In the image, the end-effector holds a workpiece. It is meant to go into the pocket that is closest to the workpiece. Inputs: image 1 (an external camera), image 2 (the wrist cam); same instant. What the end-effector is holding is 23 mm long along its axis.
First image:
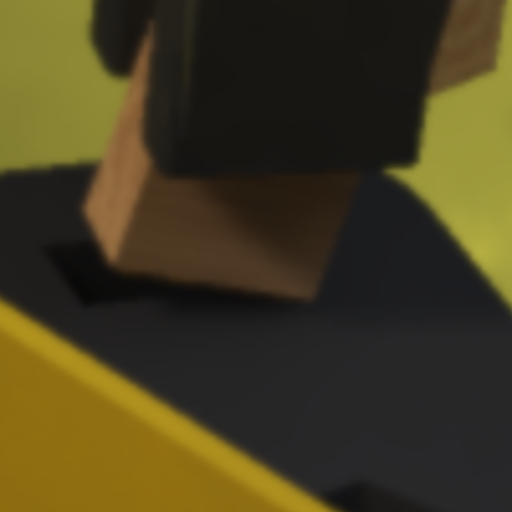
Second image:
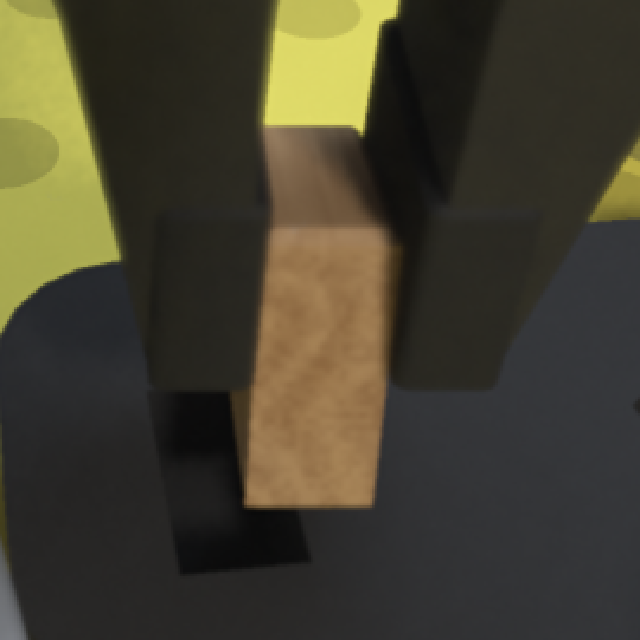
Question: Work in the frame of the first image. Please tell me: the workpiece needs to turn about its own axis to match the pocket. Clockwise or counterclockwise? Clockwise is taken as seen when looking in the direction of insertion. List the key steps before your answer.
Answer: Across its leading end, its midline runs from (104, 248) to (285, 278)
Matched to the pocket, that would run from (108, 253) to (281, 272)
So it's rolled about 7° clockwise
=> Counterclockwise
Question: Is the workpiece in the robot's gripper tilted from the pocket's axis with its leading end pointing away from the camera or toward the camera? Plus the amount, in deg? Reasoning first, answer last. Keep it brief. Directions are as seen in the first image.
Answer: If it were straight, the workpiece would be seen about 61° from end-on
It's seen about 66° from end-on
Its top leans 66 - 61 = 5° away from the camera, so its leading end points toward the camera
=> Toward, 5°
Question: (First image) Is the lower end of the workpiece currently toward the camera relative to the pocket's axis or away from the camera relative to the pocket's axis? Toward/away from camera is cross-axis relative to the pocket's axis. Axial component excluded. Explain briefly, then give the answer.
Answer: The first image: leading end at (195, 263), pocket at (166, 264)
The second image: leading end at (293, 440), pocket at (224, 471)
Let g be the gap along the axis, d the offset away from the first image's camera, and s the offset to the right in the first image
s ≈ 2.2 mm
In the first image it looks 0.3 mm out along the axis: 0.87 g + 0.49 d = 0.3
In the second image it looks 5.0 mm across the axis (right is positive): -0.98 d + 0.18 s = 5.0
Solving: g = 3.0 mm, d = -4.7 mm
=> Toward
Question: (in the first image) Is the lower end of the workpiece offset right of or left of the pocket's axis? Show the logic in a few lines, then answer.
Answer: Leading end at (195, 263), pocket at (166, 264)
Gap along the axis ≈ 3.0 mm
Pushed straight in, it lands at (191, 296)
Its miss has a component of 28.4 px right
Scale that way ≈ 12.83 px/mm
Offset = 28.4 / 12.83 = 2.2 mm
=> Right
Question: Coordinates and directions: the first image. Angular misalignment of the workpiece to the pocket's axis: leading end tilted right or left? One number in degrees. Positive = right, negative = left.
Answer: -12
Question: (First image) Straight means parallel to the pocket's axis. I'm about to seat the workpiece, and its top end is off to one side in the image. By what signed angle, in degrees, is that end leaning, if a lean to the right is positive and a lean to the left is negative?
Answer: 12°
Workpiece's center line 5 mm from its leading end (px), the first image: (216, 206)
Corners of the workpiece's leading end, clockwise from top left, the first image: (93, 224), (273, 255), (297, 301), (116, 271)
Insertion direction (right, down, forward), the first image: [-0.05, 0.78, 0.62]
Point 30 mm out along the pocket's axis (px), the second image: (251, 172)
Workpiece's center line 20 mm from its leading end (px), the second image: (312, 208)
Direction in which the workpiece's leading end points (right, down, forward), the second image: [0.00, 0.87, 0.49]
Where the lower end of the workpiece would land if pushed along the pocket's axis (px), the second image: (290, 464)
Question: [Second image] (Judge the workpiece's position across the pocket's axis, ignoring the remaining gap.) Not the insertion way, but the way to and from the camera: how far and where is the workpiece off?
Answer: 1.5 mm too far from the camera
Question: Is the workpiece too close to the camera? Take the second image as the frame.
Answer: No.
